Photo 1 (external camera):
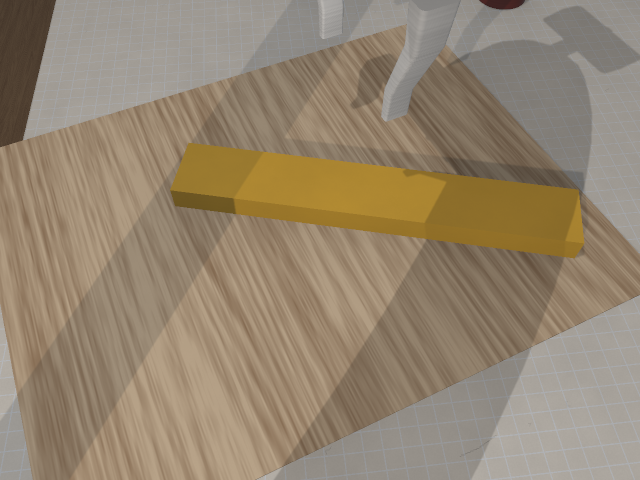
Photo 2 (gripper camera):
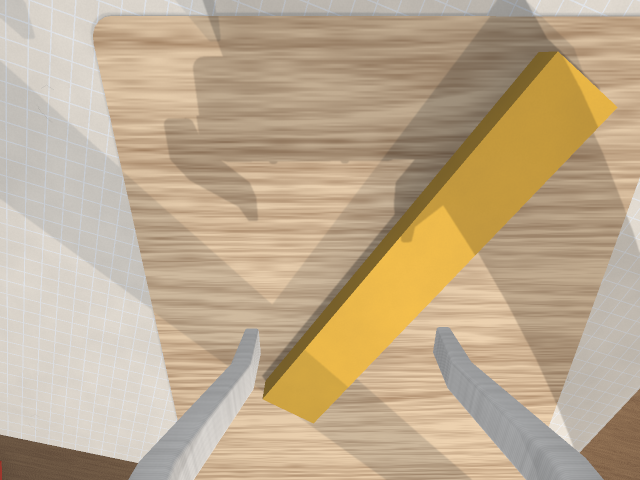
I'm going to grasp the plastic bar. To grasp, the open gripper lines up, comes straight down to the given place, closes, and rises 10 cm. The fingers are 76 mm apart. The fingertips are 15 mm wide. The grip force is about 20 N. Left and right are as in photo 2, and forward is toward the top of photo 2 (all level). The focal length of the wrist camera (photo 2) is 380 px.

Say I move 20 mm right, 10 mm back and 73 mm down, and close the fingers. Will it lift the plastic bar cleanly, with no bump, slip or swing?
No
